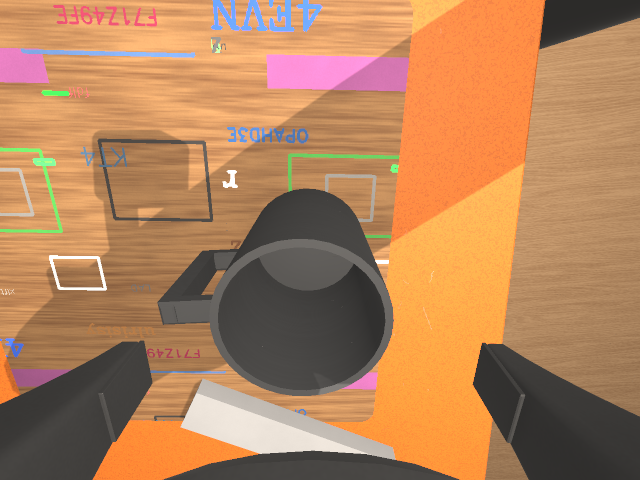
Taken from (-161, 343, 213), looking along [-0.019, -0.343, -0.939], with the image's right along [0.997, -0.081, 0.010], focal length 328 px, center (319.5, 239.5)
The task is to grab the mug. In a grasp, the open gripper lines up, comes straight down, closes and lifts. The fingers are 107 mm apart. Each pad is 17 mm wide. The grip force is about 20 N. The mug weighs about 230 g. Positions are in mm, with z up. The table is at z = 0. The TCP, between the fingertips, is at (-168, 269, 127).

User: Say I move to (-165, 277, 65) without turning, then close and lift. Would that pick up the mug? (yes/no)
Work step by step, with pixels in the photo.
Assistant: Open fingertips: (211, 262) and (428, 264)
Their height above the table: 65 mm
Way in: clear.
The fingers overlap it by 31 mm from their tips.
Width at the pads: 74 mm
Once gripped, the pads press on it about 10° from head-on.
Weight: about 230 g
Center of mass: (295, 269), 16 mm horizontally from the middle of where it's gripped
The pads can hold that.
Answer: yes

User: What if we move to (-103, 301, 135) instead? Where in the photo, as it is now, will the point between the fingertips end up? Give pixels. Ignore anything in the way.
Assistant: (548, 271)

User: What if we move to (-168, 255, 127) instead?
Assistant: (317, 396)

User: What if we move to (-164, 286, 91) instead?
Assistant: (320, 268)

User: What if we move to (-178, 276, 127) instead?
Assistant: (282, 347)
